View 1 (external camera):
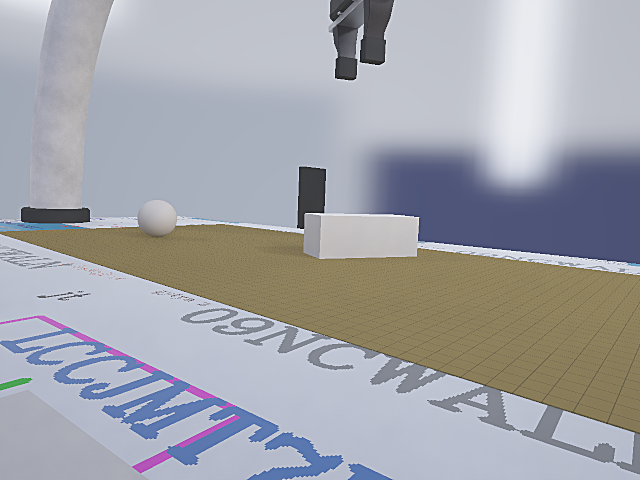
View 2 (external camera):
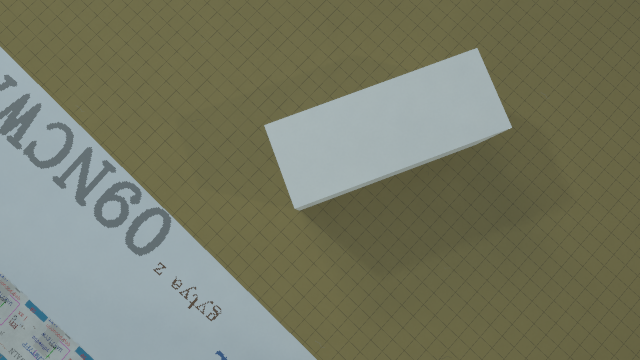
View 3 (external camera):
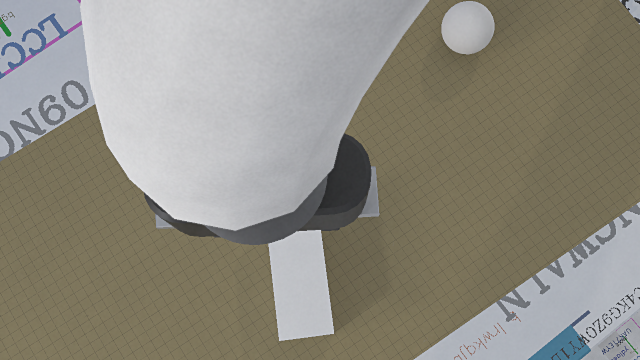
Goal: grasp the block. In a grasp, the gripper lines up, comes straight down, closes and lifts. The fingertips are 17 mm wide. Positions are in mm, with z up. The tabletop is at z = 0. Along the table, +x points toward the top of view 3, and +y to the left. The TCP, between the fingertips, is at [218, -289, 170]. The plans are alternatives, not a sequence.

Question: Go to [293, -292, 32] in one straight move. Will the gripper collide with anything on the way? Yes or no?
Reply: No

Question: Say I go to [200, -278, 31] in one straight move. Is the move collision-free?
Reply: No

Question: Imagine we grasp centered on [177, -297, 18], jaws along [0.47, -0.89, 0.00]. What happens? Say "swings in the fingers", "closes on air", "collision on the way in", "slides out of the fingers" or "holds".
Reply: collision on the way in

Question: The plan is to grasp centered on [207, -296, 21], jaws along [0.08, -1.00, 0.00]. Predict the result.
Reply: It's held firmly, and lifts cleanly.

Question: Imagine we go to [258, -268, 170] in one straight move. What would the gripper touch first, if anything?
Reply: Nothing

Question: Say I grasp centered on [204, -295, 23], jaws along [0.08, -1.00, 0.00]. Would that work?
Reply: Yes

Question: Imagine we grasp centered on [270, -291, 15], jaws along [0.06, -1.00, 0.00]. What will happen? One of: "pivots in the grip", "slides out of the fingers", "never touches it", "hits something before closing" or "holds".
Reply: never touches it

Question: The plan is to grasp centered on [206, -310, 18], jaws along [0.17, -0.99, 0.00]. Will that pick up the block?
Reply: No

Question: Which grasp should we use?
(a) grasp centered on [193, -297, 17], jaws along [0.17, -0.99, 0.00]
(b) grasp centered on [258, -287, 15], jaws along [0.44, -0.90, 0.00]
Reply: (a)

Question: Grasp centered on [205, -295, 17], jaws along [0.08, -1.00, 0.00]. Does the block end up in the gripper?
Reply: Yes

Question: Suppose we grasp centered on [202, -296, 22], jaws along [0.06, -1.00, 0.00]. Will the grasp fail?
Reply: No

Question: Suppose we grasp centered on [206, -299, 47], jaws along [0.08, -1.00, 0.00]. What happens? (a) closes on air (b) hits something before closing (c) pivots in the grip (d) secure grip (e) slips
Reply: a

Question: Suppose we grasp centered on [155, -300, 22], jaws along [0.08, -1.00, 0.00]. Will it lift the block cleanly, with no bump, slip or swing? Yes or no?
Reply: Yes
